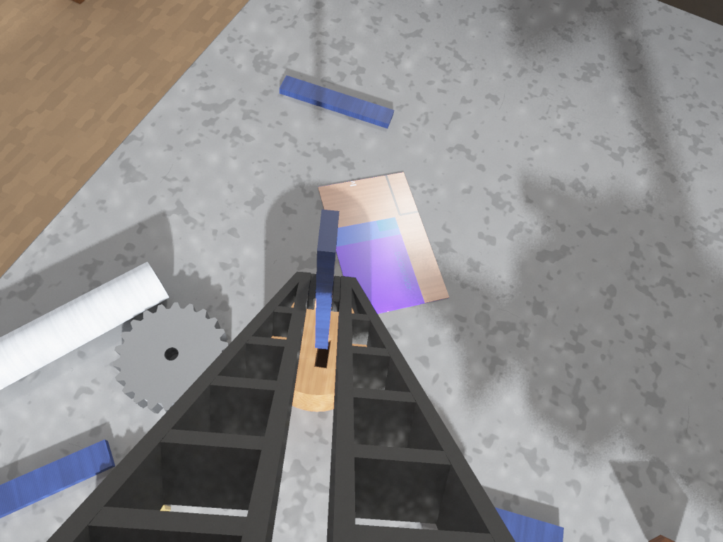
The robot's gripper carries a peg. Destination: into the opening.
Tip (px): (322, 332)
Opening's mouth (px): (322, 352)
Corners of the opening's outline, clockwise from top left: (318, 338), (331, 339), (326, 368), (314, 366)
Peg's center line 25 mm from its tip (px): (324, 306)
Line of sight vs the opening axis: 17°
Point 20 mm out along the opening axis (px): (324, 338)
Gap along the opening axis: 39 mm
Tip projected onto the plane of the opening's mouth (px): (319, 361)
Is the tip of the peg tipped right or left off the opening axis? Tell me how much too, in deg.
1° right
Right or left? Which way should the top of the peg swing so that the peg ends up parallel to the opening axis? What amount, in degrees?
1° right
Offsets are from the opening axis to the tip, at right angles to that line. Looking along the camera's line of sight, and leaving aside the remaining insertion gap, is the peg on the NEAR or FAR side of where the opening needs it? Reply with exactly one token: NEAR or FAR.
NEAR
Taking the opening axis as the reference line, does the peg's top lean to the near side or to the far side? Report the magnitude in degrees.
1° to the far side
